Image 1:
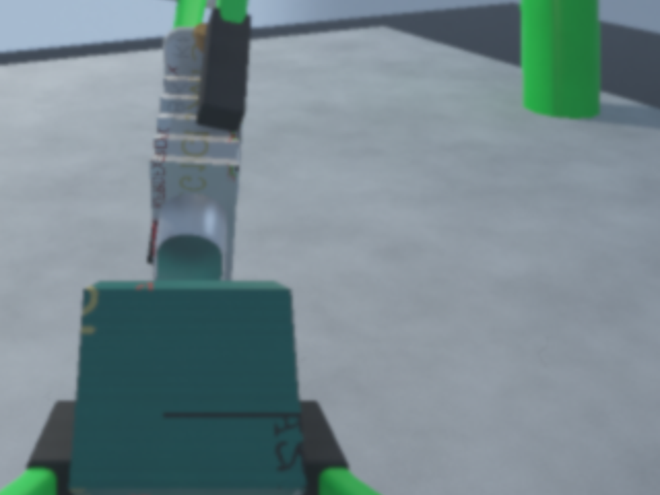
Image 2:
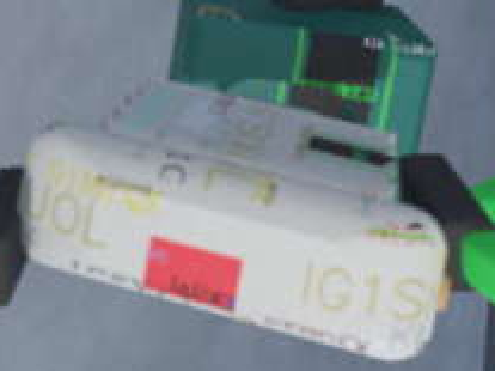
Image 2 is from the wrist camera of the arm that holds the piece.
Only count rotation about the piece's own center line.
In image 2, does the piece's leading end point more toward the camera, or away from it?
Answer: Away
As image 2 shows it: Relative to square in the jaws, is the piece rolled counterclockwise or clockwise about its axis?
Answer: Clockwise
